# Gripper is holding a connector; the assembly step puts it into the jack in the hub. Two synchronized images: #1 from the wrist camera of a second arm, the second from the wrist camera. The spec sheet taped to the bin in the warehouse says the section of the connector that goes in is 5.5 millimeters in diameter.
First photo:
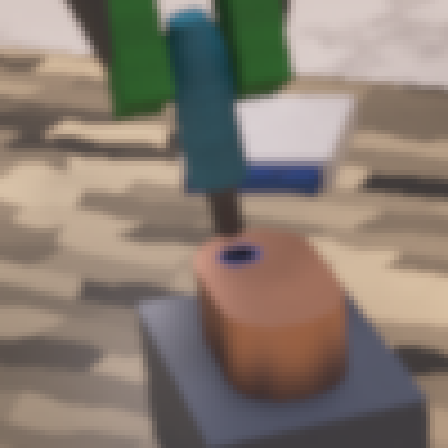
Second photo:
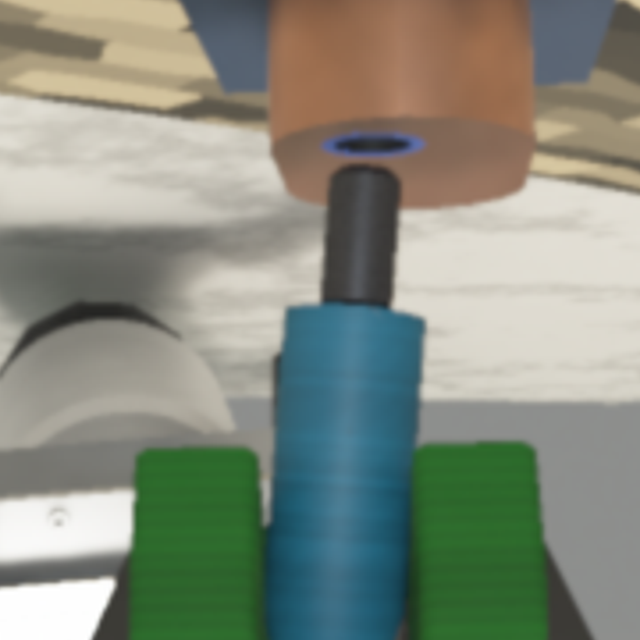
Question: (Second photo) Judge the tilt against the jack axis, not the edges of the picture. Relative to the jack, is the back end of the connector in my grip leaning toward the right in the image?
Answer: No
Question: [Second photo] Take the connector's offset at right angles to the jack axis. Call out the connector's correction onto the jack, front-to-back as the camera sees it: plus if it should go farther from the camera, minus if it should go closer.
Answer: +3.1 mm
